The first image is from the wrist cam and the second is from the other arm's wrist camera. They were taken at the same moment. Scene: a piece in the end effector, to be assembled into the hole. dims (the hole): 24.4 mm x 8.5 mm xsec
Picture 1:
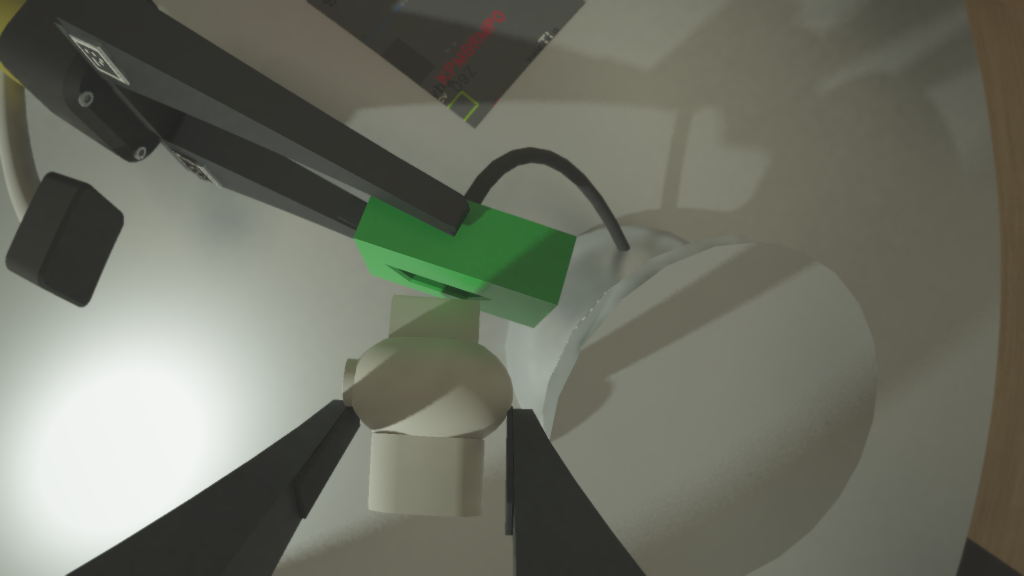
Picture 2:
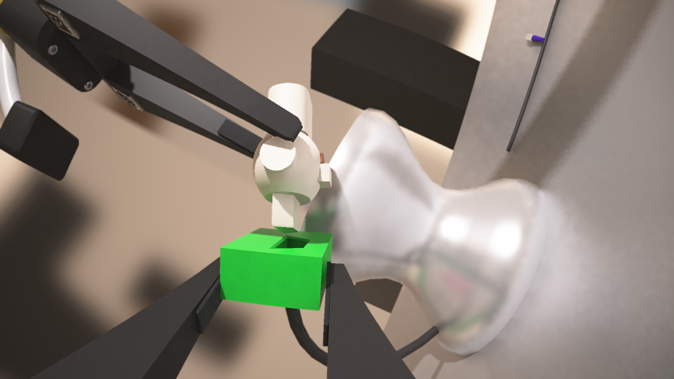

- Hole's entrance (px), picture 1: (438, 286)
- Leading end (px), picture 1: (436, 301)
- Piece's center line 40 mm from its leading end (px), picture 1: (426, 474)
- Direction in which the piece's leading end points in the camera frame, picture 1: [0.02, -0.94, 0.33]
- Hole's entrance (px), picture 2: (292, 242)
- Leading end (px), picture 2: (287, 230)
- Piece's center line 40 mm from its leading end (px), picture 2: (290, 120)
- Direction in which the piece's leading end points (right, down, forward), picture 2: [0.01, 0.97, -0.25]
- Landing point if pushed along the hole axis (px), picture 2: (287, 241)
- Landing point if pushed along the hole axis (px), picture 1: (441, 285)
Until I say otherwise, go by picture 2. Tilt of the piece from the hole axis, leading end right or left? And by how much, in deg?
Right, 2°
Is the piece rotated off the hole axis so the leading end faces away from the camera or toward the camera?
Toward
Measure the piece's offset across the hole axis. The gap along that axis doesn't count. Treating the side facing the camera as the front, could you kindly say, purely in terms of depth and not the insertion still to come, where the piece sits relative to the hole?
Behind it
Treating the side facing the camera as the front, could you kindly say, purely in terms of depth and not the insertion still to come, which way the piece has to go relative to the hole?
Toward the front
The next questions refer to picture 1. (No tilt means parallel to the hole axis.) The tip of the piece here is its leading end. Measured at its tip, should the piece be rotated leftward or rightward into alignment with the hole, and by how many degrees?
Rightward, 14°
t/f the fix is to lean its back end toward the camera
false
